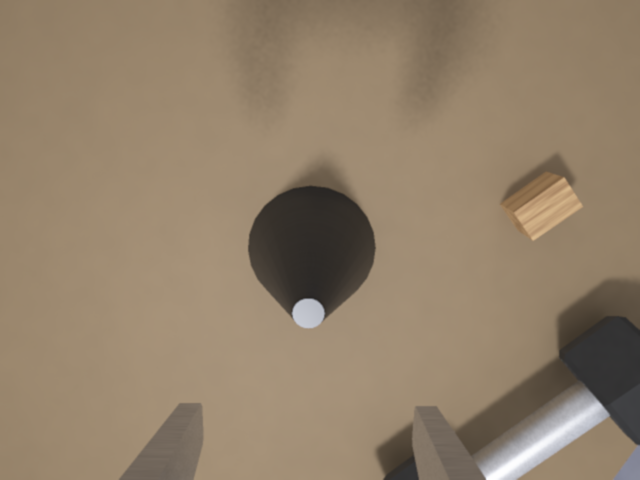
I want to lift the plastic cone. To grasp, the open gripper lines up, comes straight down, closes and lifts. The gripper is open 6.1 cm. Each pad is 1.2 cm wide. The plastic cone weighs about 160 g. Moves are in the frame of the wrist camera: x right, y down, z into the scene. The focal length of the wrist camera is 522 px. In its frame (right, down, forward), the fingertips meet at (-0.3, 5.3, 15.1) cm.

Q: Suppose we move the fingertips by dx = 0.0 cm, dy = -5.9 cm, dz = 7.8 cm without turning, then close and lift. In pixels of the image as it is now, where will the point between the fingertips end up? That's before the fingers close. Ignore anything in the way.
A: (312, 225)

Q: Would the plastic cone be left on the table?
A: Yes.

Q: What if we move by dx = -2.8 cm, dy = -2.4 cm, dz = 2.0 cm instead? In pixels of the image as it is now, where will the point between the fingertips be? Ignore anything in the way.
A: (225, 326)

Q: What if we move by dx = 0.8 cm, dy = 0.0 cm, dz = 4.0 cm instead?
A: (332, 384)
